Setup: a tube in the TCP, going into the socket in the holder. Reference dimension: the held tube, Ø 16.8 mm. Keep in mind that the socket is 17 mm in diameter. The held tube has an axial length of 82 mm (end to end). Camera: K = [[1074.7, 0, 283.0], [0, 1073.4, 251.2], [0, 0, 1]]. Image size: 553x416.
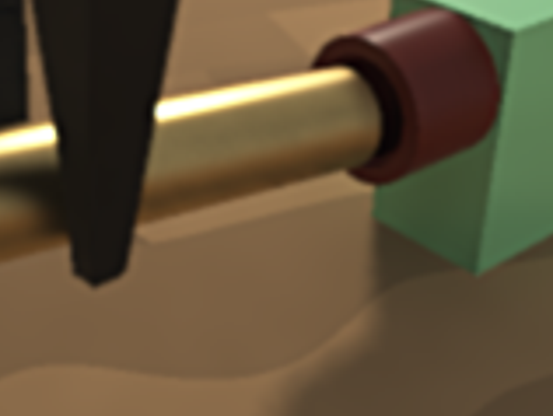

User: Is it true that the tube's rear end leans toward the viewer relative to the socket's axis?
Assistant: Yes

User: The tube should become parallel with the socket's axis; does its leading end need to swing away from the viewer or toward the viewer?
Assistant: Toward

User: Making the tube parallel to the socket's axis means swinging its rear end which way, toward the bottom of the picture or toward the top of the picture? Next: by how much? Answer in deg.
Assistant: 5.8° down

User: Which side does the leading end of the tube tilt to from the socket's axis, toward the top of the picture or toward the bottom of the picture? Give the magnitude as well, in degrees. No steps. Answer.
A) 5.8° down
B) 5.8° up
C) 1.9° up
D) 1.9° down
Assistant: A
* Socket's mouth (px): (360, 112)
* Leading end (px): (341, 119)
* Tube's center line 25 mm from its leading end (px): (228, 144)
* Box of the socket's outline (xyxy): [326, 62, 397, 160]
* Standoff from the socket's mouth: 4.4 mm
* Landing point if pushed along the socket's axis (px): (360, 111)
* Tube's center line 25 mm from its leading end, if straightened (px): (224, 163)
